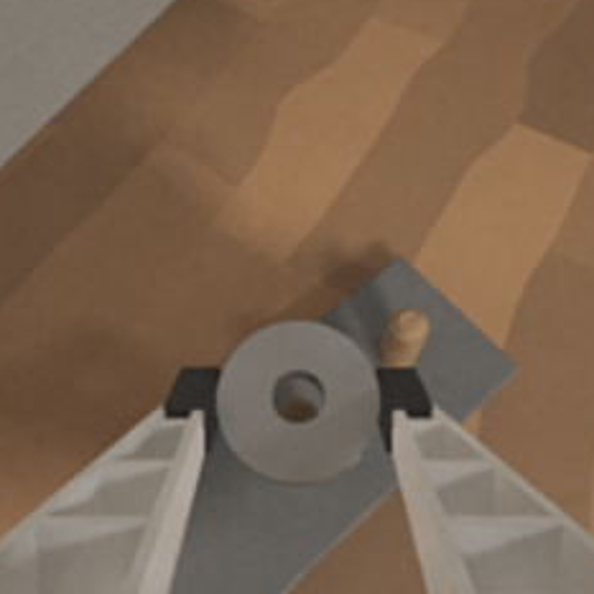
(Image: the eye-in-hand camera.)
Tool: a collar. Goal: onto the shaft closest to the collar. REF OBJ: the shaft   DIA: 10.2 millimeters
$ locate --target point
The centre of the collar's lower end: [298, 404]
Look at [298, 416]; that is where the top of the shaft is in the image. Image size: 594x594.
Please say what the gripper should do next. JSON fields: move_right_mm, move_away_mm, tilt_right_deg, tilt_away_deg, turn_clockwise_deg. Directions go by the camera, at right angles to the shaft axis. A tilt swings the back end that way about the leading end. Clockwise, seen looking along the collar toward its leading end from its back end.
{"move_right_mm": 0.0, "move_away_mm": -0.5, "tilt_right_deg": 0, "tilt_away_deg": 0, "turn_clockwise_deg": 0}
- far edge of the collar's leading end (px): [298, 331]
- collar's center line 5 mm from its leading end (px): [298, 397]
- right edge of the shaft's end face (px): [311, 416]
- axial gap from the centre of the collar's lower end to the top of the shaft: 0.0087 m
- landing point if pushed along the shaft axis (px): [298, 414]
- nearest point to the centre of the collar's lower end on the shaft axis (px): [298, 406]
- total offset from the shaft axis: 0.0005 m
